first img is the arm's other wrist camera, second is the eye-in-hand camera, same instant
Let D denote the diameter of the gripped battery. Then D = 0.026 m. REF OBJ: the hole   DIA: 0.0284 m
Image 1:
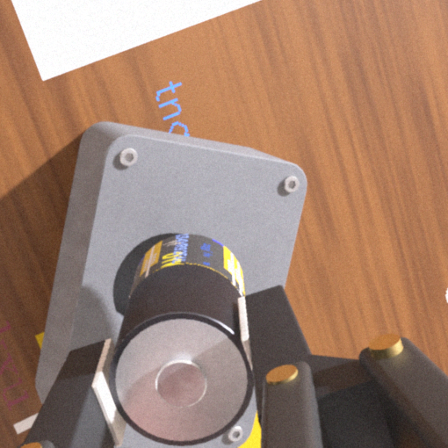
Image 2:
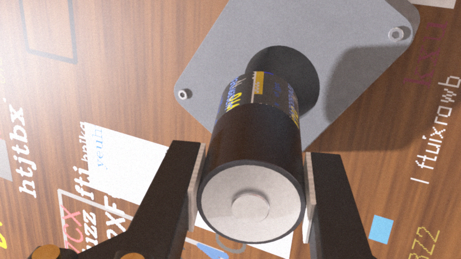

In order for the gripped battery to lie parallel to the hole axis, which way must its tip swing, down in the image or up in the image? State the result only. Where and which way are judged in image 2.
Down
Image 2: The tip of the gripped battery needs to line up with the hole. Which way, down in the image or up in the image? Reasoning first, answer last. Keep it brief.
Tip at [258, 106], hole at [280, 85]
Gap along the axis ≈ 14.0 mm
Pushed straight in, it lands at [273, 94]
Its miss has a component of 10.3 px down in the image
Scale that way ≈ 2.65 px/mm
Offset = 10.3 / 2.65 = 3.9 mm
Answer: Up
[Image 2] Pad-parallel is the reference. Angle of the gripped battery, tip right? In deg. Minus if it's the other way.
0
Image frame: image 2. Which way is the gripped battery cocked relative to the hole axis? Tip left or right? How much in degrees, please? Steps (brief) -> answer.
Tip at [258, 106]
50 mm back along its center line: [250, 205]
If it were straight, that would be at [180, 174]
The difference has a component of 65.4 px right
At about 3.87 px/mm, that's 65.4 / 3.87 = 16.9 mm
Its tail end leans asin(16.9 / 50) = 20° that way, so its tip points left
Answer: Left, 20 degrees
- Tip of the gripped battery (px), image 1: [189, 286]
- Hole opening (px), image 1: [167, 287]
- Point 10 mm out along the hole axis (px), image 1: [180, 300]
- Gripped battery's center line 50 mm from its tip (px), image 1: [181, 381]
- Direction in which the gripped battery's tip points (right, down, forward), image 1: [-0.01, -0.23, 0.97]
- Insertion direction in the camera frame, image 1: [-0.37, -0.20, 0.91]
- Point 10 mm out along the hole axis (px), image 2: [270, 93]
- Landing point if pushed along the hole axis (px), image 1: [170, 270]
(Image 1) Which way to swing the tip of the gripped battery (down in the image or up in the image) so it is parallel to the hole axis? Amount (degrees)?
Down, 1 degree
